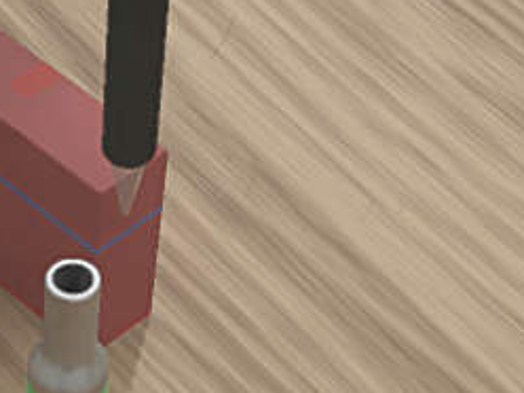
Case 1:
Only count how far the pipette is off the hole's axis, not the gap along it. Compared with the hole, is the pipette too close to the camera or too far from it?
Too far
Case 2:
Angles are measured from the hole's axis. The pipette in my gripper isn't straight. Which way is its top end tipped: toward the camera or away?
Toward the camera.
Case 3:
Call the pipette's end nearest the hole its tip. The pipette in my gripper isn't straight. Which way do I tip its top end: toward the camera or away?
Away from the camera.
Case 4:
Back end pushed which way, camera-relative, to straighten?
Away from the camera.
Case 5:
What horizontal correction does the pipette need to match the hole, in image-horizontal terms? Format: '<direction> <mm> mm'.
left 10 mm
